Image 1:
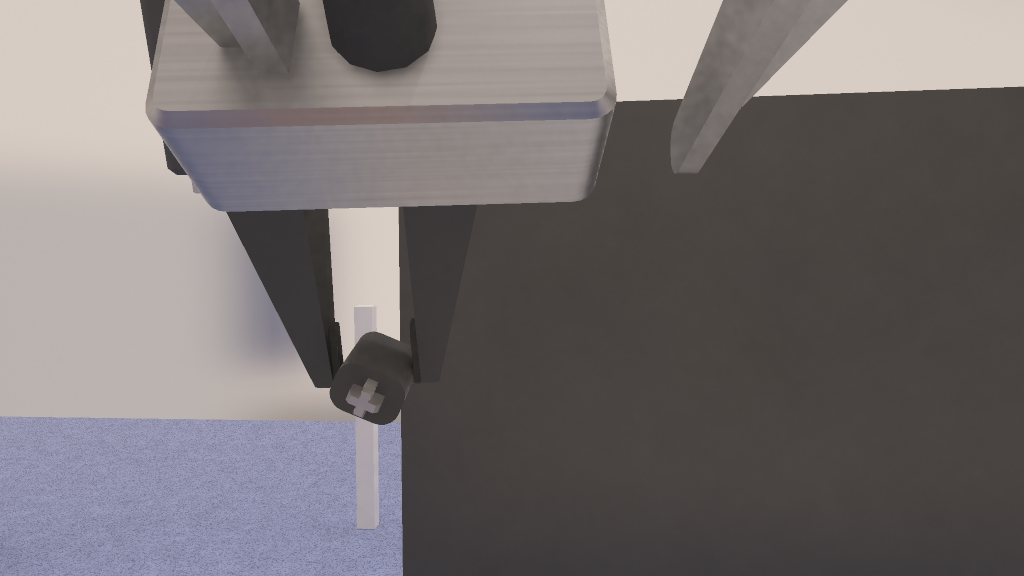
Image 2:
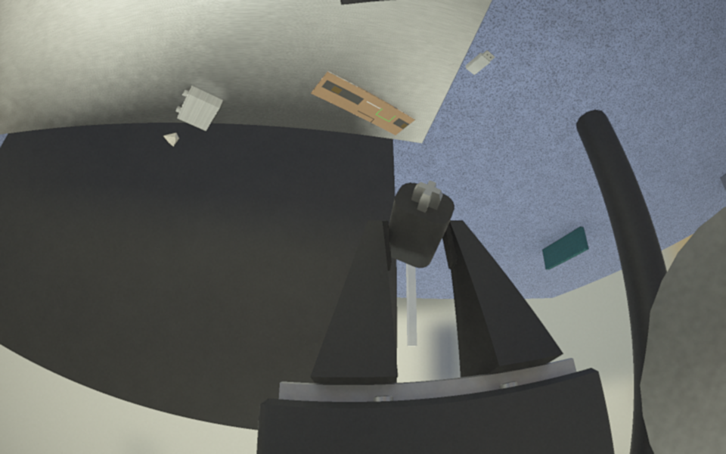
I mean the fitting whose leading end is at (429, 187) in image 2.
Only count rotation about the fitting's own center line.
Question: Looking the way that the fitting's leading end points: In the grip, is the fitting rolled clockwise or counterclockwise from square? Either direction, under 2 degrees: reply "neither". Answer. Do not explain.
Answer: counterclockwise

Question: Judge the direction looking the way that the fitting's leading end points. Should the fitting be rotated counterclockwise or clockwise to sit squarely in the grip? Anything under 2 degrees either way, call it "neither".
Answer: clockwise

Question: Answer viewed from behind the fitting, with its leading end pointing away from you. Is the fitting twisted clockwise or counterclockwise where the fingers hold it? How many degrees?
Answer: 26 degrees counterclockwise

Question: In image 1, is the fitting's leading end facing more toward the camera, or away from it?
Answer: toward
